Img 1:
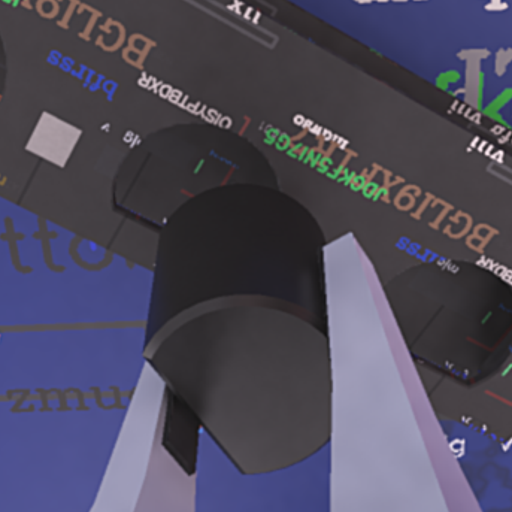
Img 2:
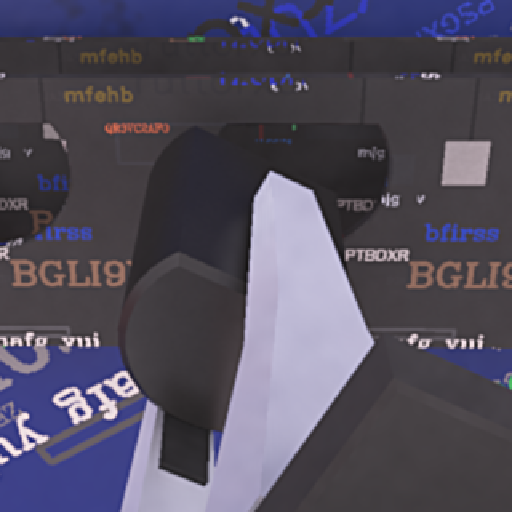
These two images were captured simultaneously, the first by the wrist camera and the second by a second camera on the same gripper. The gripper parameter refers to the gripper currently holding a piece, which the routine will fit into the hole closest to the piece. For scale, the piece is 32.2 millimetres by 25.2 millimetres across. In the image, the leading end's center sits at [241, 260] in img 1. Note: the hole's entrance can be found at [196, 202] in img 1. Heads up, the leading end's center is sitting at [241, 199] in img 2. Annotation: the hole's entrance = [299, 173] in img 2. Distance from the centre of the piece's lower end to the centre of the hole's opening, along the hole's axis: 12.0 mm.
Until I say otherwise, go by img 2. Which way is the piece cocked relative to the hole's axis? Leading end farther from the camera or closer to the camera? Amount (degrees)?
2° closer

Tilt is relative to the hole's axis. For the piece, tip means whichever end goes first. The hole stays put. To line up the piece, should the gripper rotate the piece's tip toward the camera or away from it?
Rotate the tip 2° away from the camera.

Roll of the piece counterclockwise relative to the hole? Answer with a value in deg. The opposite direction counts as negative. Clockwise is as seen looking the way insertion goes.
-27

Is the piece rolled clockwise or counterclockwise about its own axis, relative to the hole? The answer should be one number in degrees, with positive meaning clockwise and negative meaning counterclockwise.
27

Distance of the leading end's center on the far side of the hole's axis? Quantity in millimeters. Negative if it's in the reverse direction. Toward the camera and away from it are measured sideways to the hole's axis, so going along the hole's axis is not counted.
-2

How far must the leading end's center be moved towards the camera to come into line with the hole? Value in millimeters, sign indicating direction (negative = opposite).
-2

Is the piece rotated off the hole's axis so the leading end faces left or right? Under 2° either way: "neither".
neither

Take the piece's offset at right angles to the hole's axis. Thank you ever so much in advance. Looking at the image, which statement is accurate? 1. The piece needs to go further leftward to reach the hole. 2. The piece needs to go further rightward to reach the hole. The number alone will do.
2

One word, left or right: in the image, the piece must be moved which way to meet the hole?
right
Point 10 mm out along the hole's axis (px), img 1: [193, 226]
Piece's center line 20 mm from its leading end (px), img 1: [243, 317]
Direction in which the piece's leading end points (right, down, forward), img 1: [-0.01, -0.43, 0.90]
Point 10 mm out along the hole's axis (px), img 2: [303, 198]
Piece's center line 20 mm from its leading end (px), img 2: [239, 263]
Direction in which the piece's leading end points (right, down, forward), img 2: [0.04, -0.48, 0.88]
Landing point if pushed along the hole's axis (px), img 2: [240, 168]
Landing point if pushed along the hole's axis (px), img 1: [242, 230]

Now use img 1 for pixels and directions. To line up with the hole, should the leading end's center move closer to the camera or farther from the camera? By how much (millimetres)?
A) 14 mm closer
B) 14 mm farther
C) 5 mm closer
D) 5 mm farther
C

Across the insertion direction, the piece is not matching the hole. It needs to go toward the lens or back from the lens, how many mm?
Toward the lens, 5 mm.
